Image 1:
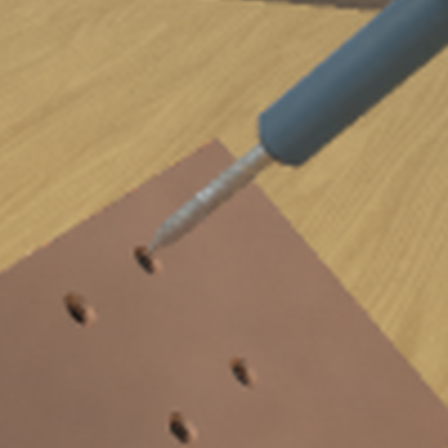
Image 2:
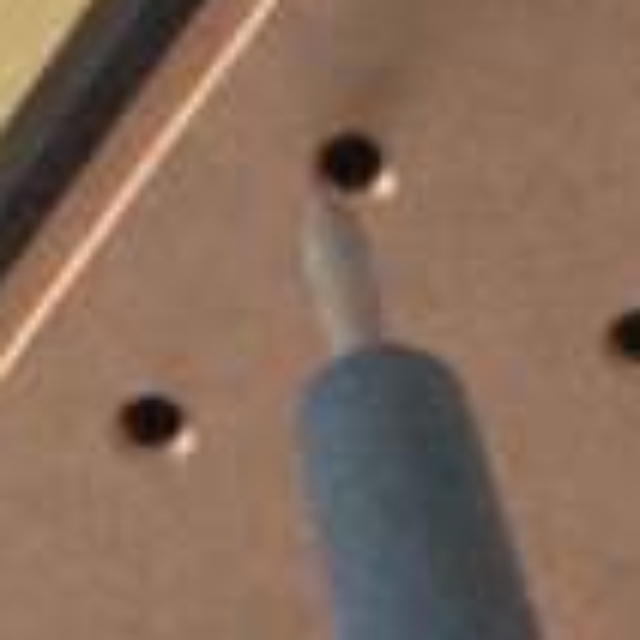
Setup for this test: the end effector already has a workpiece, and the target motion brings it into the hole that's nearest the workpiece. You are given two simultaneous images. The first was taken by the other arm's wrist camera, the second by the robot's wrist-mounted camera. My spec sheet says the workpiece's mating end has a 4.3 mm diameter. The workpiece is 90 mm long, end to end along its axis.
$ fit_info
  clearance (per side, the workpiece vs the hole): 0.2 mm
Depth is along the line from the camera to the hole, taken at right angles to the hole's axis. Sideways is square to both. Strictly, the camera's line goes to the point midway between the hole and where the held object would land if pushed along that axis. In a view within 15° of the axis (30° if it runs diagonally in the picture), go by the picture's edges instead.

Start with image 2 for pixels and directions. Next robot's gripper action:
Tilt the workpiece's tail end 5 degrees left and 3 degrees away from the camera, pivoting on its tip. Shift the workpiece 2.2 mm right and 0.7 mm towards the camera. Then push it straight in.
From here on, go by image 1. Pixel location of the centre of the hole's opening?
(148, 260)
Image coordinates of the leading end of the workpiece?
(145, 252)
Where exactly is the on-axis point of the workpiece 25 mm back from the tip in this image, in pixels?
(242, 172)
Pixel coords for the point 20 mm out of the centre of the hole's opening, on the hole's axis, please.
(218, 196)
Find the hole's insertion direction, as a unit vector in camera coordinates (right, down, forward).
[-0.65, 0.53, 0.55]
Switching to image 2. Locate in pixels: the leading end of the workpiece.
(323, 193)
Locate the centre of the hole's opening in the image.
(352, 171)
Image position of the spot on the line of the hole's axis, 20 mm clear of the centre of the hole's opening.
(361, 309)
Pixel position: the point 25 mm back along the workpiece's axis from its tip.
(364, 355)
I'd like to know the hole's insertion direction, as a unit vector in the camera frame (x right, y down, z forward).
[-0.08, -0.62, 0.78]
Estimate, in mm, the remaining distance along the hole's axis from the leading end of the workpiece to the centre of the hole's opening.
1.8 mm
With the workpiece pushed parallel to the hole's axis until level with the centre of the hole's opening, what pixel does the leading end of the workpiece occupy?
(322, 181)
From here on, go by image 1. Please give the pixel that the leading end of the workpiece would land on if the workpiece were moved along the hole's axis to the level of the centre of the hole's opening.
(139, 258)
